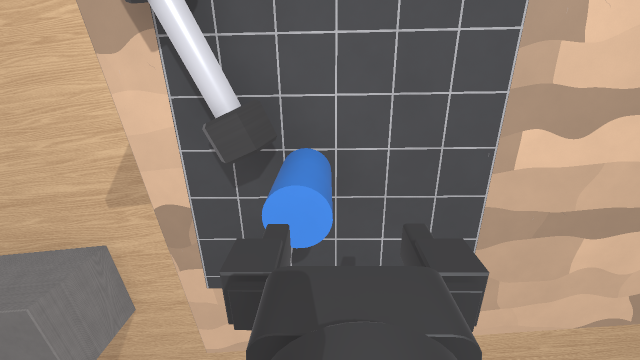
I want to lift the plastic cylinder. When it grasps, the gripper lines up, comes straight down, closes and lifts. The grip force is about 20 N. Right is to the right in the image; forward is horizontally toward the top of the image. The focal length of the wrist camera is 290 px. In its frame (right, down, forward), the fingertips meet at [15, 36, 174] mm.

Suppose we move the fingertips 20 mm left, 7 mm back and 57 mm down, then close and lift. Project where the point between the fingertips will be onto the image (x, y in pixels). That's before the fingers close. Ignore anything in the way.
[316, 207]

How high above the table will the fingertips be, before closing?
68 mm

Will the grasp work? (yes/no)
no

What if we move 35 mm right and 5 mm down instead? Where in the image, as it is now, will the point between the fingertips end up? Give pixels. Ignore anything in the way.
[401, 236]
